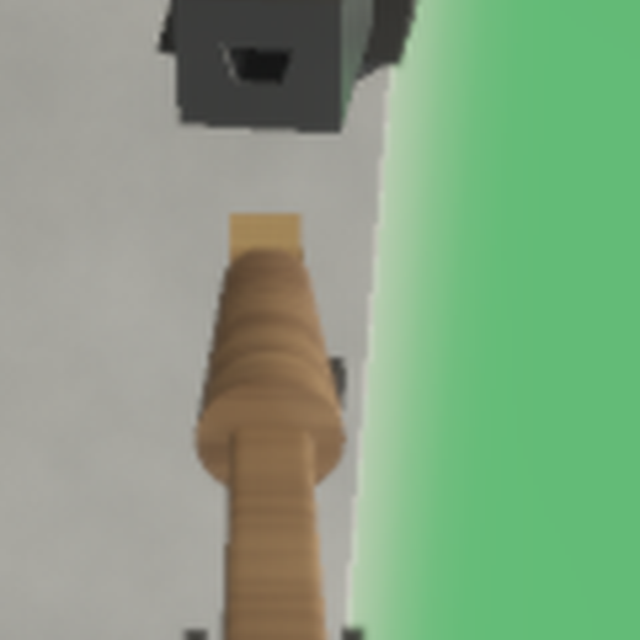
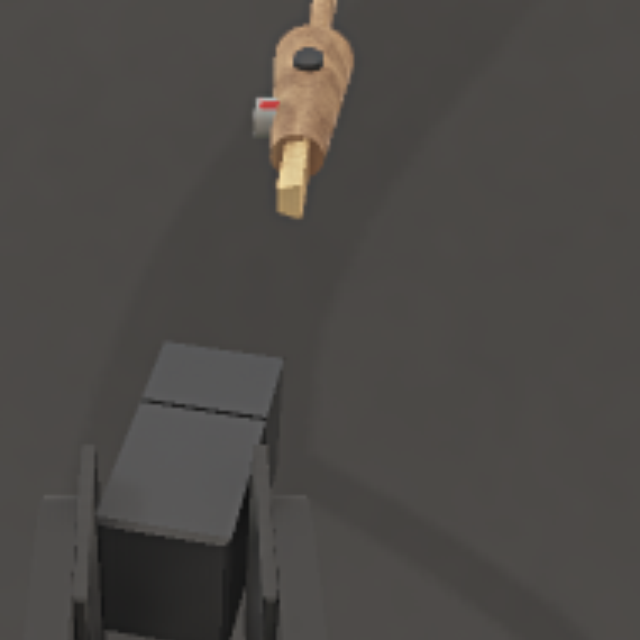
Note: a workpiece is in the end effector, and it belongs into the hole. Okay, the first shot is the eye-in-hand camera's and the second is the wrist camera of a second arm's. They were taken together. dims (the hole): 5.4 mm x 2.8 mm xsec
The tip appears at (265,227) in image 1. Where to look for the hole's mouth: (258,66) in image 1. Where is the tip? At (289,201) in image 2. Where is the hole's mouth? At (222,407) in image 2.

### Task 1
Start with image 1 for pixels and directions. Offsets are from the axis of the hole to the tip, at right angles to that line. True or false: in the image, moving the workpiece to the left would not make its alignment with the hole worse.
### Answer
True
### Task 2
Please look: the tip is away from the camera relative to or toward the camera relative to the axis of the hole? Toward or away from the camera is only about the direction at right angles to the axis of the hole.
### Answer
toward
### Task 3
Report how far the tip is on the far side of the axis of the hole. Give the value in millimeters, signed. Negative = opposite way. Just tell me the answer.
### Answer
-3
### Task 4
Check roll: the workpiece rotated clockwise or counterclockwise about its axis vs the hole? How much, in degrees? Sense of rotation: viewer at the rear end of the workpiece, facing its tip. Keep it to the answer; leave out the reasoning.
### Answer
2° clockwise
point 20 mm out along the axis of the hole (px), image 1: (217,177)
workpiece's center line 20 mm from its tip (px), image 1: (269,391)
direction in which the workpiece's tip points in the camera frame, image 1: [-0.02, -0.69, 0.73]
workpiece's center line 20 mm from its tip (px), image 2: (309,87)
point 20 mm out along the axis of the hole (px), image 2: (261,288)
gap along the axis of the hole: 29 mm
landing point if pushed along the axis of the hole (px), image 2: (234,367)
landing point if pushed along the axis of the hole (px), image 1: (319,58)
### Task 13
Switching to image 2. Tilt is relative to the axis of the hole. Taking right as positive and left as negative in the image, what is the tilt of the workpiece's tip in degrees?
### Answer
6°
